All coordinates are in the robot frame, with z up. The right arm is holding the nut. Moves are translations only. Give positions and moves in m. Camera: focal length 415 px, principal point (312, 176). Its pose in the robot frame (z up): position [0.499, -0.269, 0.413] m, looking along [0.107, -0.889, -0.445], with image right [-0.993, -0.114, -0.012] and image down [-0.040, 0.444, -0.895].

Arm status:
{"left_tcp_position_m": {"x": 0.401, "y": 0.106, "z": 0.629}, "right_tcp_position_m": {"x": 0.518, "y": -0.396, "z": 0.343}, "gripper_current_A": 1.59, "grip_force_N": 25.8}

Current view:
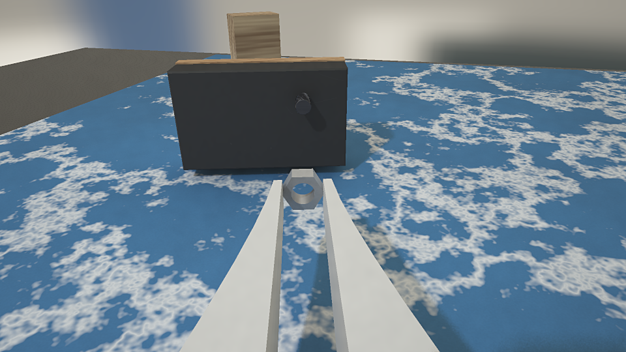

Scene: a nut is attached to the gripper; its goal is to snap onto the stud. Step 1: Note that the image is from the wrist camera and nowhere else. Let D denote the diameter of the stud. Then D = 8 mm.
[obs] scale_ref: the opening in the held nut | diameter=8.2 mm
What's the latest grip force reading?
25.8 N
